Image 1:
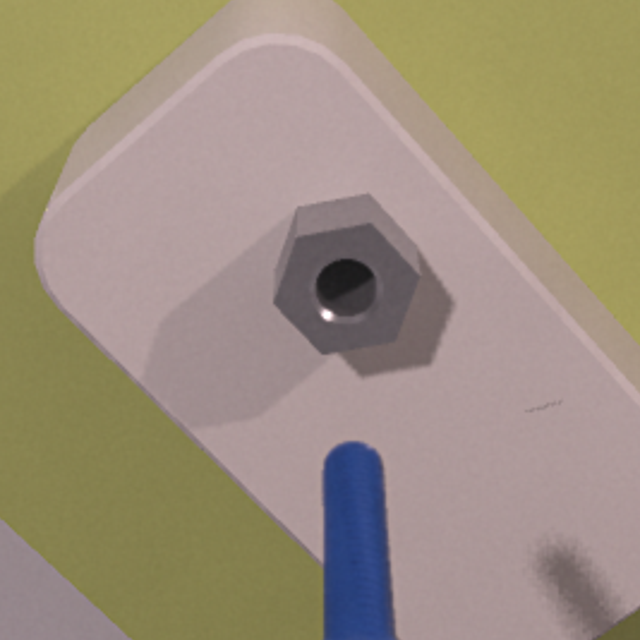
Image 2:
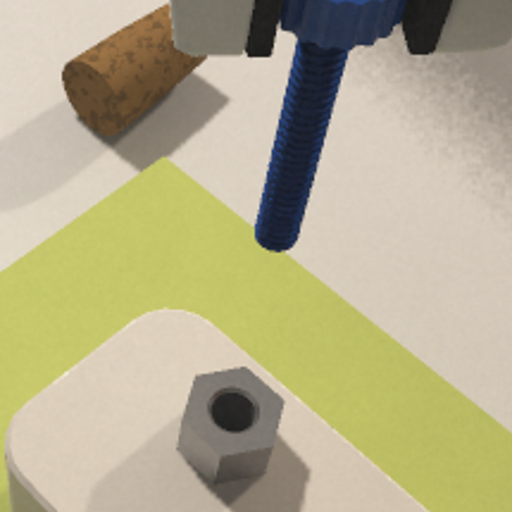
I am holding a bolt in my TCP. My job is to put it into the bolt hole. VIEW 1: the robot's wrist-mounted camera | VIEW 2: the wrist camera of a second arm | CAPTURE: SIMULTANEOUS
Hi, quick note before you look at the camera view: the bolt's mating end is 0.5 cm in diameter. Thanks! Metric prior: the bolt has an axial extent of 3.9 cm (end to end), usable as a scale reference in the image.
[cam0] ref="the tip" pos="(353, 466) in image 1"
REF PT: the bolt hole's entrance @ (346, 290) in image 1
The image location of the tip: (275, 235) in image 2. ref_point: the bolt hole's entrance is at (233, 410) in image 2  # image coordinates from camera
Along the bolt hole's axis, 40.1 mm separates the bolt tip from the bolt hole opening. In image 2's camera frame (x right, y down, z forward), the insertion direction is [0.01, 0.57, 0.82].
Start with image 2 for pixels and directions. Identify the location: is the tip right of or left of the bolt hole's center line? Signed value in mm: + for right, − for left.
-0.2
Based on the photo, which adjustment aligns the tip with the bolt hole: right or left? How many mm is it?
right, 0.2 mm
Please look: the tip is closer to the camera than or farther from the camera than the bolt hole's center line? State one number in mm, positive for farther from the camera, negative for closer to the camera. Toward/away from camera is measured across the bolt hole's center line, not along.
0.6
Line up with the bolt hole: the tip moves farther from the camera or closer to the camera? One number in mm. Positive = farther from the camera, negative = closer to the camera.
-0.6
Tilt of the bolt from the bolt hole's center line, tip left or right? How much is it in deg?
0 degrees
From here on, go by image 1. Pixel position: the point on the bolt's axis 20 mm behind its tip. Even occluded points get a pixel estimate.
(358, 598)
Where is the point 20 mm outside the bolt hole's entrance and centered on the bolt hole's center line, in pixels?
(349, 371)
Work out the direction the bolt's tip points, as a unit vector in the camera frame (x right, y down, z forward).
[-0.01, -0.39, 0.92]
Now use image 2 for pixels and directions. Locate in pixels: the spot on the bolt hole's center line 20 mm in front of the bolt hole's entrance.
(252, 335)
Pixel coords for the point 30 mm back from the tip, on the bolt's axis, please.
(325, 36)
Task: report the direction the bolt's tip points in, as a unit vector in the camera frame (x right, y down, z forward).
[0.01, 0.57, 0.82]
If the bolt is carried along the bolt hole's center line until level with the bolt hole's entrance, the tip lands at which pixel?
(233, 406)
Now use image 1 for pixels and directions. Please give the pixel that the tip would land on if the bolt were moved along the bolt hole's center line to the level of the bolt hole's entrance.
(346, 284)
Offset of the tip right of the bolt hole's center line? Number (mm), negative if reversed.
0.0
